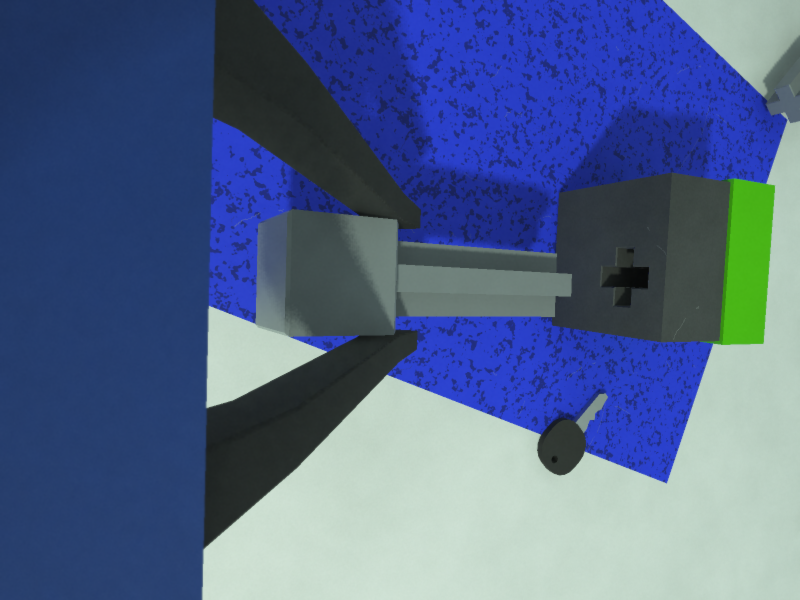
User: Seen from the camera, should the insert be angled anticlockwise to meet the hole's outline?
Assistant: No

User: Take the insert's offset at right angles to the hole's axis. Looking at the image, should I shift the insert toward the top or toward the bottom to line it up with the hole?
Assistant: Shift it toward the top of the image.

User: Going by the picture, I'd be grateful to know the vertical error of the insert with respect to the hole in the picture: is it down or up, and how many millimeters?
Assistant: Down, 4.6 mm

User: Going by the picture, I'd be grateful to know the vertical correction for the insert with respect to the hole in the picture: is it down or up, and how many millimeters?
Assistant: Up, 4.6 mm

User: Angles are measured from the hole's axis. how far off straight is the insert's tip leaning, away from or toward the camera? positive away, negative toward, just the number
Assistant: +4°

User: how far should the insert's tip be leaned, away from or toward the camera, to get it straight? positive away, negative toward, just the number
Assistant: -4°
